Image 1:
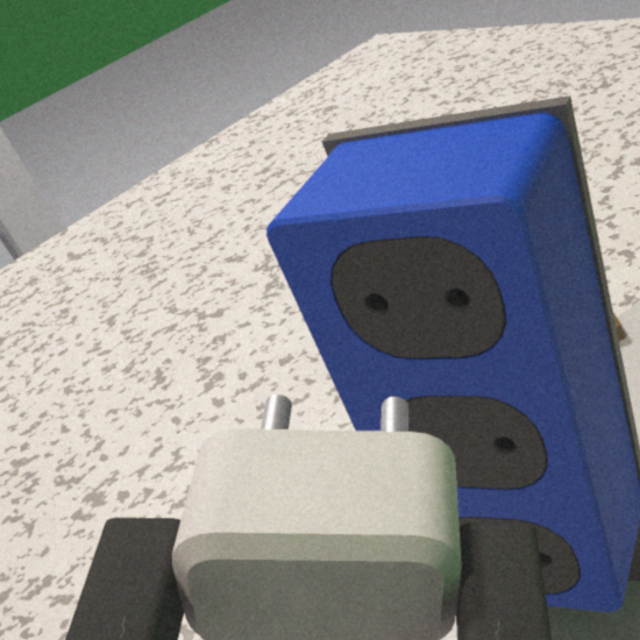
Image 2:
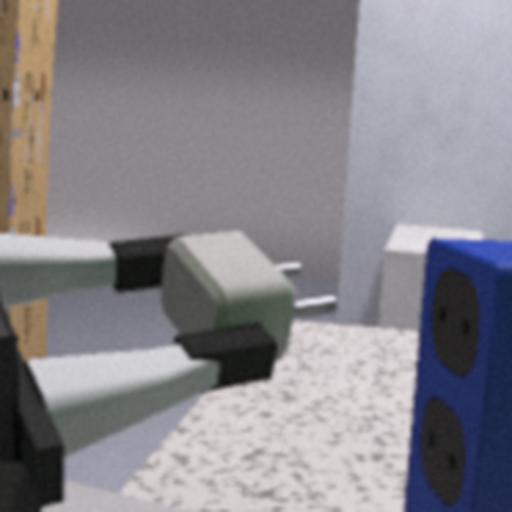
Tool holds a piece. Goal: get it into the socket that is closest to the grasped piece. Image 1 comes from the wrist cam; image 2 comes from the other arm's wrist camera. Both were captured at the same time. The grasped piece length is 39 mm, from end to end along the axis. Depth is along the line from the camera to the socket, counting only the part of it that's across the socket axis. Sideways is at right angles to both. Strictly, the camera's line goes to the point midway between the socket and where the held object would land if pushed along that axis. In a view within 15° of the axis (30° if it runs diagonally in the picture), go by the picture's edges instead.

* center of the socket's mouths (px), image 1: (416, 302)
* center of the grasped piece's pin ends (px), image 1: (337, 403)
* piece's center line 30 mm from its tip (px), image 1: (323, 550)
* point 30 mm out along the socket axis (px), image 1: (362, 395)
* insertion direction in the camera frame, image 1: [0.32, -0.65, 0.69]
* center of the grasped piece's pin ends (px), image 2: (316, 286)
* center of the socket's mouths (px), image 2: (453, 321)
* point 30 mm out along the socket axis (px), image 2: (357, 320)
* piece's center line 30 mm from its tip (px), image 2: (219, 300)
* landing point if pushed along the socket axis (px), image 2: (464, 289)
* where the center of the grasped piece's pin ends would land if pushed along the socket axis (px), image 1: (425, 256)

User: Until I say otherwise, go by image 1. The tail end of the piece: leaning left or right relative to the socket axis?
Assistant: right

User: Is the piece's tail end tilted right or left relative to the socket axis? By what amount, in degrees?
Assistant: right, 17°

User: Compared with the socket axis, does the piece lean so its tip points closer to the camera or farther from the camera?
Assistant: farther

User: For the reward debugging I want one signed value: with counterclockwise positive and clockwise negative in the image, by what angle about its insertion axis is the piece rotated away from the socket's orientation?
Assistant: -20°

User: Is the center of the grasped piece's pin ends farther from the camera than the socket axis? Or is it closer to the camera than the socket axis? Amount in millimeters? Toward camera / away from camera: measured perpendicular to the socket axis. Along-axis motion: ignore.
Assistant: closer, 11.9 mm

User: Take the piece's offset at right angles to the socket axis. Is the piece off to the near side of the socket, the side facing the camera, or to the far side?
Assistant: near

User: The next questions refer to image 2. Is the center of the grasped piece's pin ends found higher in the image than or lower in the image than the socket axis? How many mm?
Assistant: higher, 9.4 mm

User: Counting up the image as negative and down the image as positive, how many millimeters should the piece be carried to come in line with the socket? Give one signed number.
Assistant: +9.4 mm
